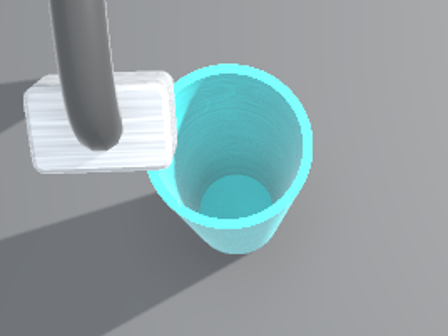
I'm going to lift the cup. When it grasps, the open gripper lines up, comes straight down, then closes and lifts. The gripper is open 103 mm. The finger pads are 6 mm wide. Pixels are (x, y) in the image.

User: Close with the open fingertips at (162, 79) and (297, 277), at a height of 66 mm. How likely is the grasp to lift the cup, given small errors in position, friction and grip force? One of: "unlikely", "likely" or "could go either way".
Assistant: likely
